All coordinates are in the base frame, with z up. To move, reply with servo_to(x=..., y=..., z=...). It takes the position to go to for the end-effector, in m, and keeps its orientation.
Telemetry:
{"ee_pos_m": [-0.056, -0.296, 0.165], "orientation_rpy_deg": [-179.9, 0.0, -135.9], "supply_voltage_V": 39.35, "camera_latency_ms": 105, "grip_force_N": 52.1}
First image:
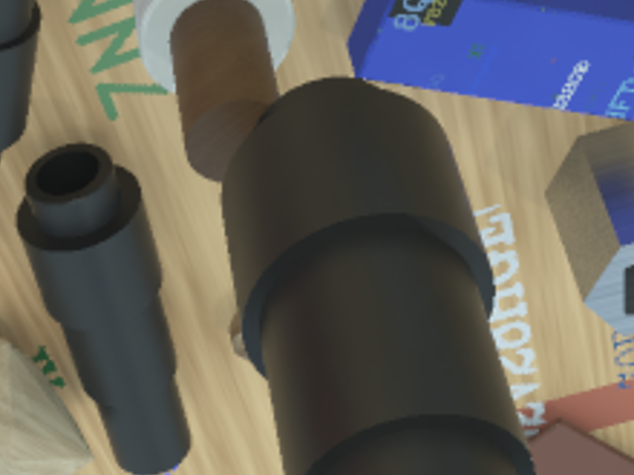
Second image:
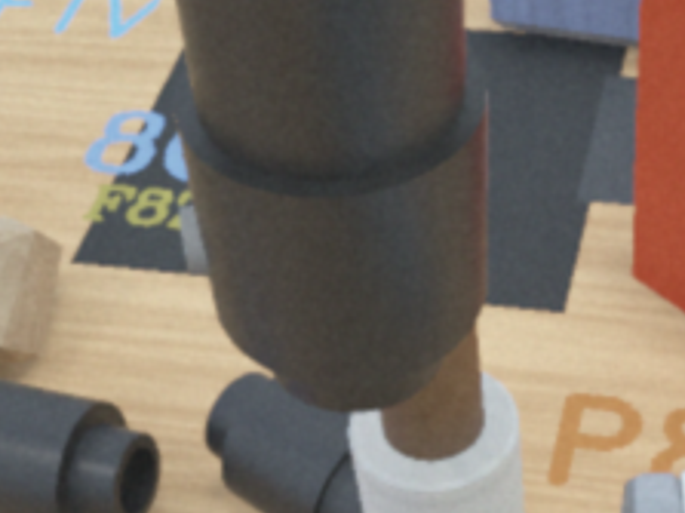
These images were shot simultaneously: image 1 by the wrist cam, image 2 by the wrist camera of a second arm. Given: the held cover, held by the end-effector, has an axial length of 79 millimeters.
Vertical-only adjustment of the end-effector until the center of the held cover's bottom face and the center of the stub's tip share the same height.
servo_to(x=-0.056, y=-0.296, z=0.164)
